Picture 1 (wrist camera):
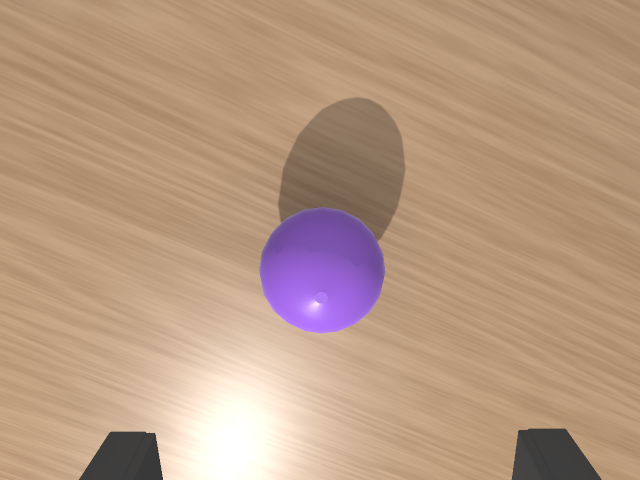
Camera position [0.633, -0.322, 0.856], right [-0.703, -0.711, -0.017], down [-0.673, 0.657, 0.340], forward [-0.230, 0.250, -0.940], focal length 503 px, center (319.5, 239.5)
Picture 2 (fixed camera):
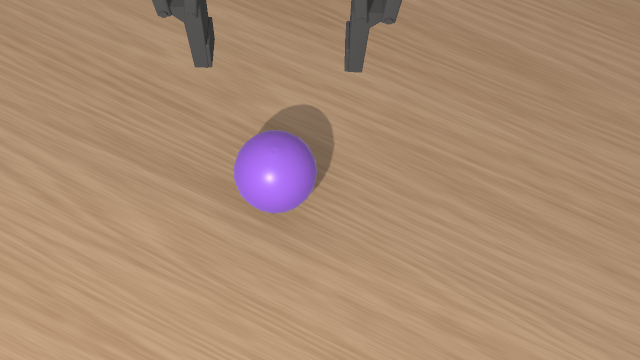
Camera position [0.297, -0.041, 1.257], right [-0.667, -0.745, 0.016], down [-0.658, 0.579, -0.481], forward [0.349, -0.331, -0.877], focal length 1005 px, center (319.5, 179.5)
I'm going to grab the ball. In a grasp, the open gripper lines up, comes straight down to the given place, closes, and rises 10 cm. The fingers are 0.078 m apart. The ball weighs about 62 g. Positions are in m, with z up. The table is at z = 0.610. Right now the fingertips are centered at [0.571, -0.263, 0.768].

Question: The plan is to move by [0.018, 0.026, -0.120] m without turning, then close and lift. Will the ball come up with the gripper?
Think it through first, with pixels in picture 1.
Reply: Open fingertips: [177, 274] and [349, 271]
Their height above the table: 0.038 m
Way in: a finger hits the ball at [352, 294].
Answer: No
